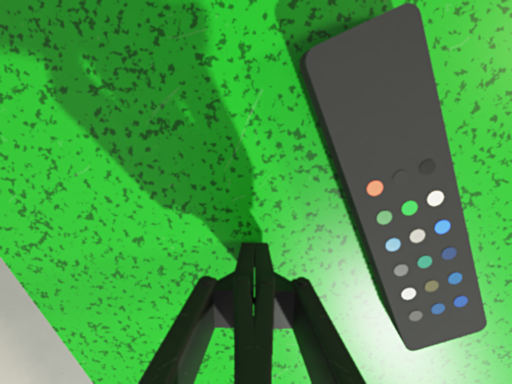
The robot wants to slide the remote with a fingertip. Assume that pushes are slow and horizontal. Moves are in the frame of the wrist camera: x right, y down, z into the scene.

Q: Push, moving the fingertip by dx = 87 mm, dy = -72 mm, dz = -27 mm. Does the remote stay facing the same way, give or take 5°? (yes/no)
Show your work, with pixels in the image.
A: The push goes from (254, 258) to (443, 116).
In the image, it goes mostly right.
The center of mass is at (402, 207). Projected to the push's height, it's at (398, 203).
The push's line passes above the center of mass.
Pushing right, above the center of mass, turns it clockwise.
Answer: no
